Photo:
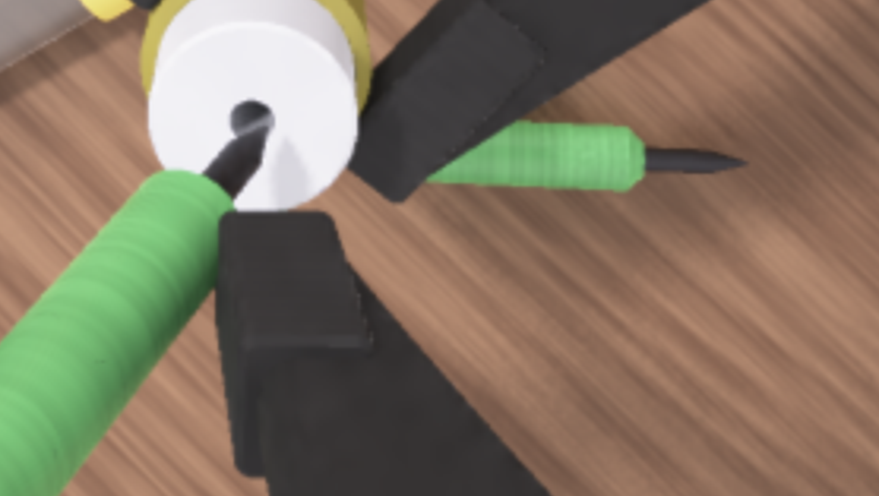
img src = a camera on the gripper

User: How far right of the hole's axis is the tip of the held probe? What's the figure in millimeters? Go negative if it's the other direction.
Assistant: +1.1
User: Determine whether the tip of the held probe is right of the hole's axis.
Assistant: yes
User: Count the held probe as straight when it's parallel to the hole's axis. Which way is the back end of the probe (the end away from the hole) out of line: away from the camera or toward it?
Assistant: Away from the camera
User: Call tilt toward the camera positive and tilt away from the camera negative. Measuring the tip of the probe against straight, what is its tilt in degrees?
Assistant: +5.5°
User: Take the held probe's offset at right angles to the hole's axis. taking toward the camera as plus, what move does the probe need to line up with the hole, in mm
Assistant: -1.1 mm
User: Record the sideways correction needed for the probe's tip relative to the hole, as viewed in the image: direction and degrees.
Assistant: Left, 20.3°
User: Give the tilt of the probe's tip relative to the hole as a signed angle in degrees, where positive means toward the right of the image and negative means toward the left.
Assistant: +20.3°
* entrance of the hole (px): (251, 121)
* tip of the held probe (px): (266, 128)
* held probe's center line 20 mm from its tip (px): (158, 259)
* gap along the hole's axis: 3.6 mm
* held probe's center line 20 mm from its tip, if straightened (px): (261, 252)
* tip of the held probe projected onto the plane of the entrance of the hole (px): (266, 109)
